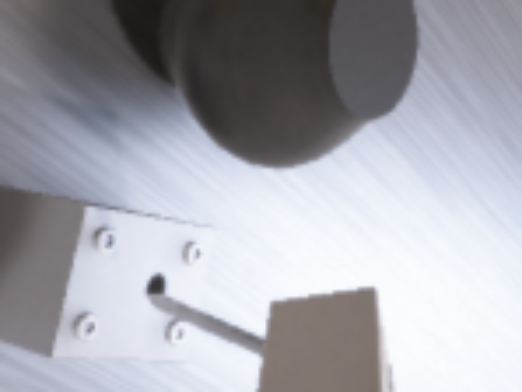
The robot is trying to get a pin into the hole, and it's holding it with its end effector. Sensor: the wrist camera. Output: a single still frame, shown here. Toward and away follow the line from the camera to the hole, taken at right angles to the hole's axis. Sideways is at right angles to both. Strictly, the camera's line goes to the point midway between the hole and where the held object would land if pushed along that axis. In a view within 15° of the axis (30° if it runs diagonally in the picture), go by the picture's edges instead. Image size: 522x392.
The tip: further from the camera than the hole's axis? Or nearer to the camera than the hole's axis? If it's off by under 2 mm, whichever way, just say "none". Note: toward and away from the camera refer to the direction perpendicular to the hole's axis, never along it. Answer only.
Nearer
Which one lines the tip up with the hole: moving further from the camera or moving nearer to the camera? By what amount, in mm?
Further, 8 mm
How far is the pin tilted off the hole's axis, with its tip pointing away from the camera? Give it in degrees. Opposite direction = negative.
6
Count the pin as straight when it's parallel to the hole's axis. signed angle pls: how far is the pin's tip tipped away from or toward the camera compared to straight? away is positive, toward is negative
+6°
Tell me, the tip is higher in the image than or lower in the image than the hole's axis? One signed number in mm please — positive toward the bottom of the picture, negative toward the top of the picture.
2
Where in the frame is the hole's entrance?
(156, 287)
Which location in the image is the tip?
(146, 295)
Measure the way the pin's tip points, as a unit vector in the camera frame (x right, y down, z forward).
[-0.71, -0.09, 0.70]
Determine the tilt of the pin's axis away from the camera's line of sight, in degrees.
40 deg
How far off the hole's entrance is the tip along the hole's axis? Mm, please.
6 mm
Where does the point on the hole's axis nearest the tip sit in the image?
(180, 294)
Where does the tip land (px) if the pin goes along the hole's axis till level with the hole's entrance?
(122, 288)
